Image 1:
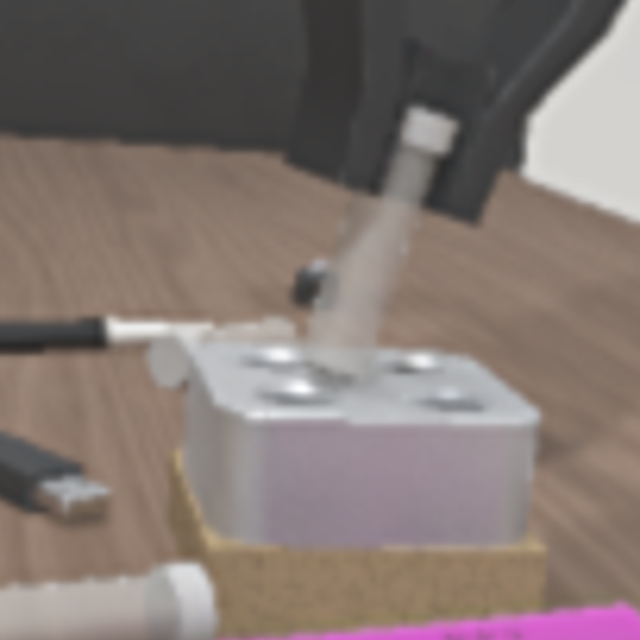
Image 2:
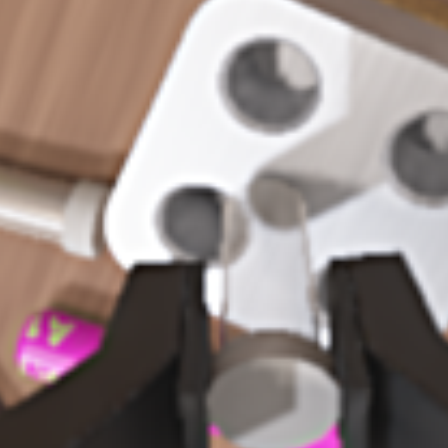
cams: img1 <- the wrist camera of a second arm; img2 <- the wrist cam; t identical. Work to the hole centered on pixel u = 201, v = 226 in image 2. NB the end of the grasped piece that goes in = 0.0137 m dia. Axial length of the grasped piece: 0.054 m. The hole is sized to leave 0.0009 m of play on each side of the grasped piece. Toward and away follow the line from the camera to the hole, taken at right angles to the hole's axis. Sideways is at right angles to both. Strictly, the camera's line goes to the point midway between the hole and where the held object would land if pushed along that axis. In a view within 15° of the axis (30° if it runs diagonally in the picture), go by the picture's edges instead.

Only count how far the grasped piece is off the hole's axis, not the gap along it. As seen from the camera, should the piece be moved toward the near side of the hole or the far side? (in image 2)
far

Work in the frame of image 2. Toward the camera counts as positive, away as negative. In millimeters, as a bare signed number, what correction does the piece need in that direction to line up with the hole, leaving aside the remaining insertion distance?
-10.3

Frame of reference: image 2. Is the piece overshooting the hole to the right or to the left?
right

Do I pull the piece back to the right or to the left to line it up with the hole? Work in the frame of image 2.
left

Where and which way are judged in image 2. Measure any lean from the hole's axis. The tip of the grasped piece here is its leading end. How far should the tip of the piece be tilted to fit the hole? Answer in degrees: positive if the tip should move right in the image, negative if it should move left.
+13.3°

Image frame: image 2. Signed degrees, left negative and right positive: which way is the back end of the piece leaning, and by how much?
+13.3°

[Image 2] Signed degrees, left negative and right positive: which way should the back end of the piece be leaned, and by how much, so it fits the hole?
-13.3°
